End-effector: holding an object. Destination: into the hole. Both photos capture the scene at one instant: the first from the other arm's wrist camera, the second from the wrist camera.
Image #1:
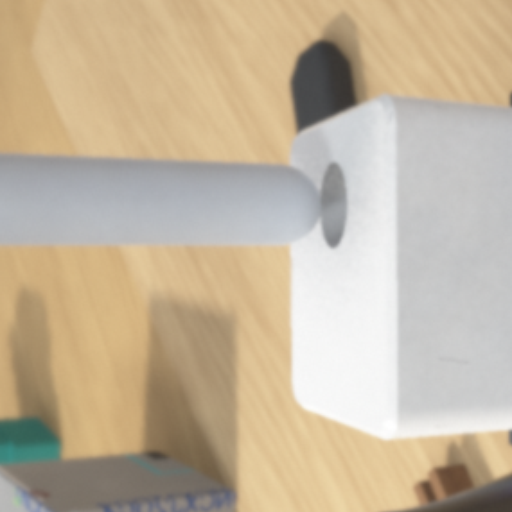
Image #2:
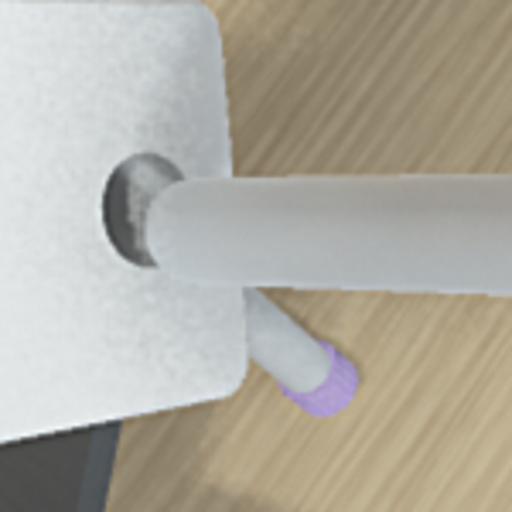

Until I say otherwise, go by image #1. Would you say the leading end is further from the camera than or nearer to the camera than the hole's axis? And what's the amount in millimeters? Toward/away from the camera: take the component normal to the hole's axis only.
1.6 mm nearer
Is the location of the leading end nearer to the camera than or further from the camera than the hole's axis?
nearer
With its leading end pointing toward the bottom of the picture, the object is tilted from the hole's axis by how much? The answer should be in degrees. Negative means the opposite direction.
-1
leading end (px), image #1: (318, 205)
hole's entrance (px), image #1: (333, 205)
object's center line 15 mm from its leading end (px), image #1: (166, 202)
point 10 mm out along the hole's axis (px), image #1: (236, 201)
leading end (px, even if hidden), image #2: (166, 230)
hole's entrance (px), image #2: (149, 210)
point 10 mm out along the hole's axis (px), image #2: (235, 210)
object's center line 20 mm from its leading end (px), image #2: (344, 232)
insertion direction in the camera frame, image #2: [-0.83, -0.07, 0.56]
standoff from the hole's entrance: 2.0 mm
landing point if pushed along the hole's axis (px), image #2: (149, 230)
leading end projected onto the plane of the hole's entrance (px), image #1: (337, 206)
